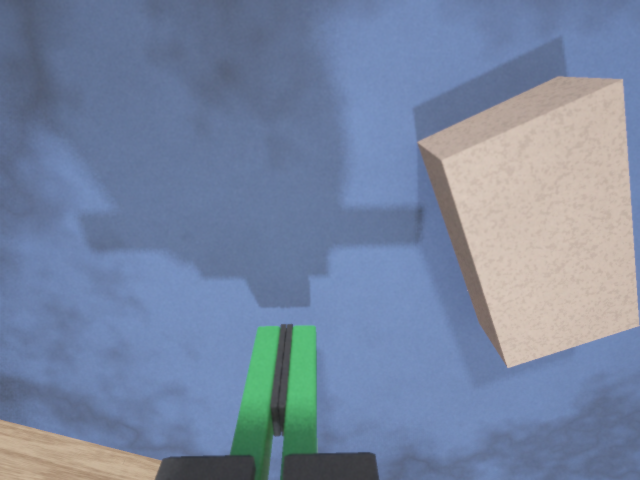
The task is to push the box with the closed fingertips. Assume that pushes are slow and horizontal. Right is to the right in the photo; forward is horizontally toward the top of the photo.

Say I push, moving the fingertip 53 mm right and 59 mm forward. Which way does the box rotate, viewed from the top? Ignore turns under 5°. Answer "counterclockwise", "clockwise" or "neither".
clockwise
